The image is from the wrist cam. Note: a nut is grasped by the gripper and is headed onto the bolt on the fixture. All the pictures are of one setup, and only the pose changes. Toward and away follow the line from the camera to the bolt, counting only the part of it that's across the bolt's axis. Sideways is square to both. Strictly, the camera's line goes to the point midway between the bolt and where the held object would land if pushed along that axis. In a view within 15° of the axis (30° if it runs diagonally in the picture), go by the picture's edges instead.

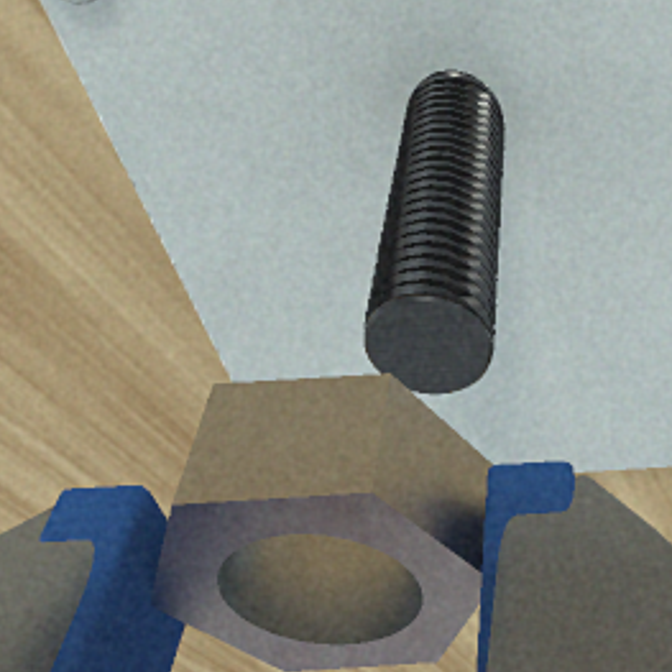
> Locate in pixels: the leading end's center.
[344, 476]
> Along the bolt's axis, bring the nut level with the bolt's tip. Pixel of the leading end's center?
[376, 304]

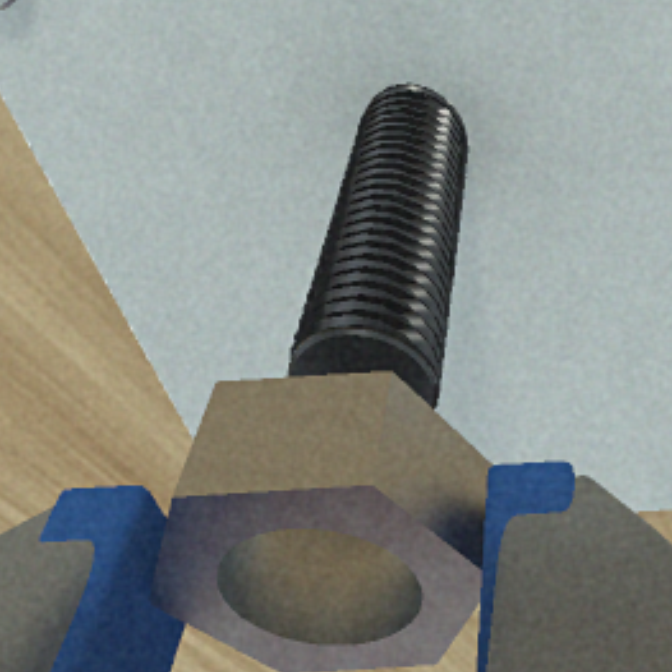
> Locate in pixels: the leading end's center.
[345, 477]
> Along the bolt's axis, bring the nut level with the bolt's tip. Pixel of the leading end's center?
[363, 391]

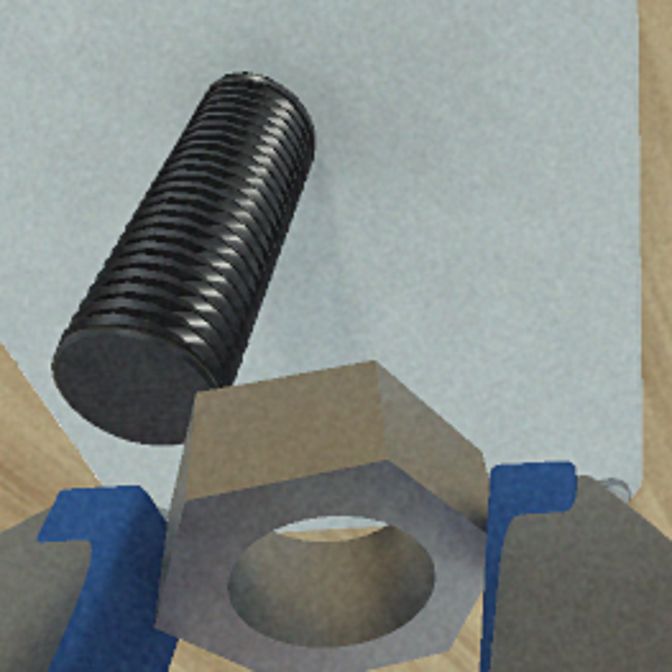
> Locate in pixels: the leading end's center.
[329, 480]
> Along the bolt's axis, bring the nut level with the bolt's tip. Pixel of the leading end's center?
[344, 411]

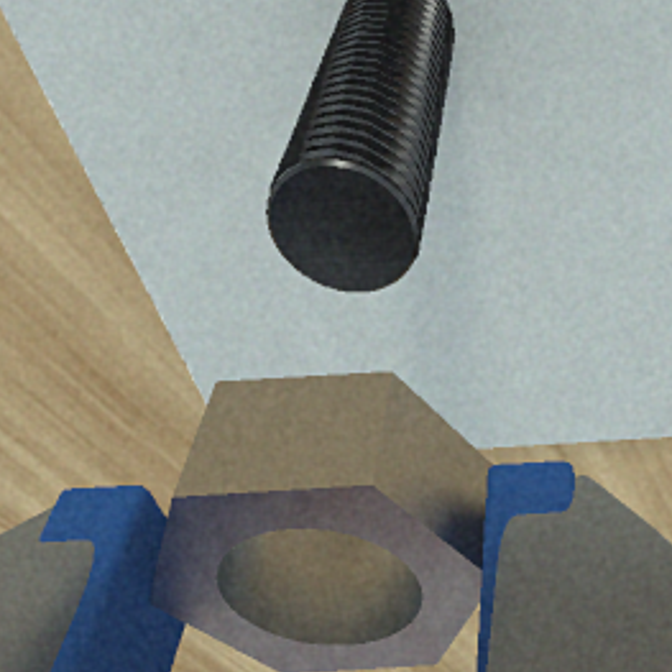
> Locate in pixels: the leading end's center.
[345, 477]
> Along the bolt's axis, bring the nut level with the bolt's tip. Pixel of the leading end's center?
[377, 322]

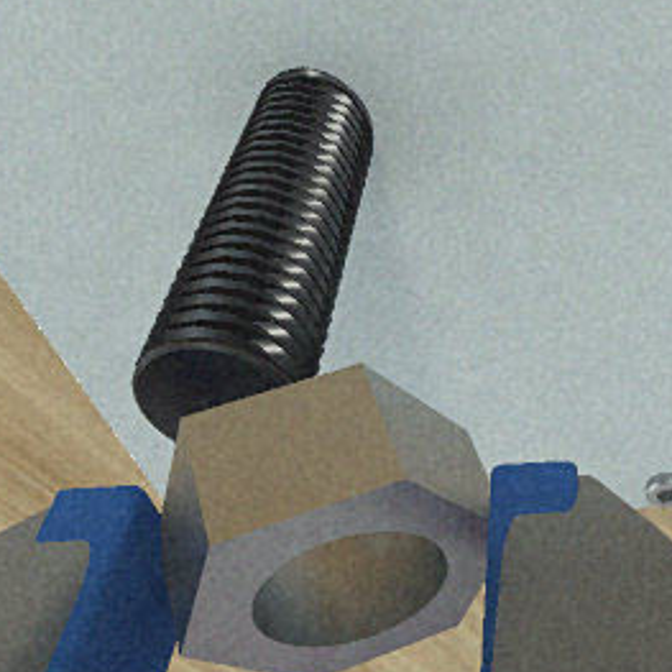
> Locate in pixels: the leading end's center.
[317, 477]
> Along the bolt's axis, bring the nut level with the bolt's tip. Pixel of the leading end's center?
[328, 428]

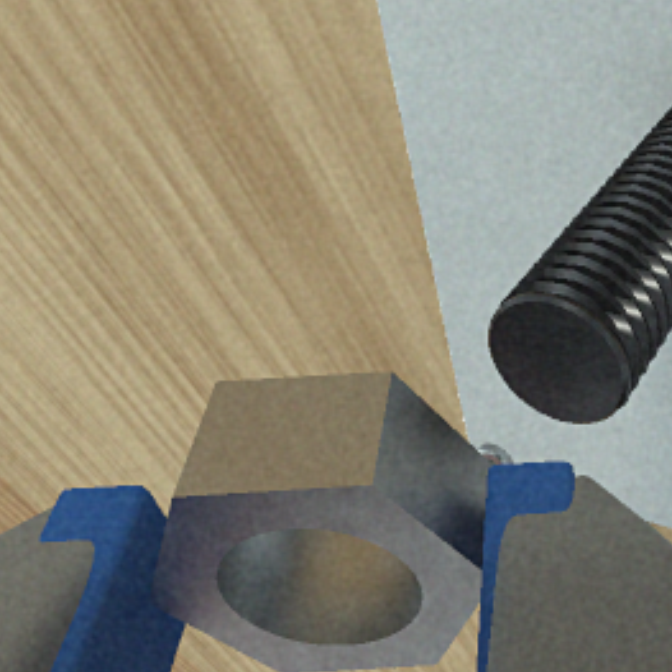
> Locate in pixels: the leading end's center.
[345, 477]
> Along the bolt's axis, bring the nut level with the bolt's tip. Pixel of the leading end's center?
[435, 374]

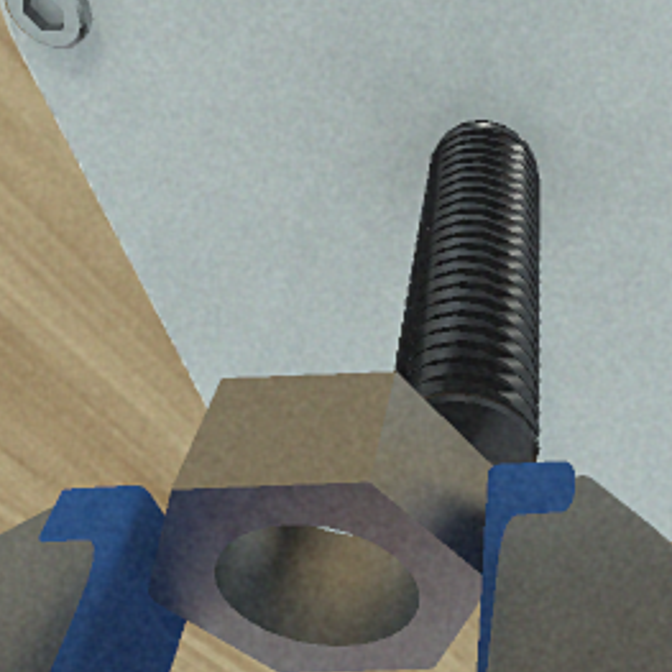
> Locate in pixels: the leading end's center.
[348, 478]
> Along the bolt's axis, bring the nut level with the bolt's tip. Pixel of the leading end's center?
[355, 446]

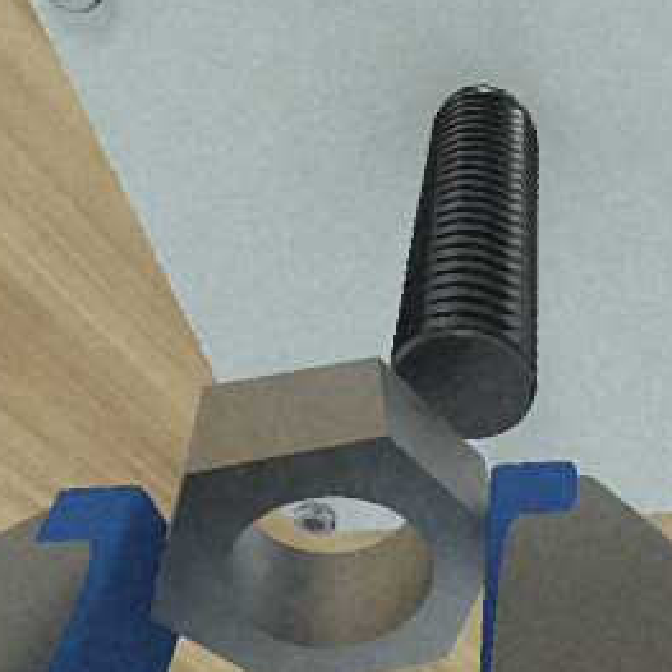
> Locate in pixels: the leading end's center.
[331, 485]
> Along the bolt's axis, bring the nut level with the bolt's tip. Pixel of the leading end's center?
[350, 398]
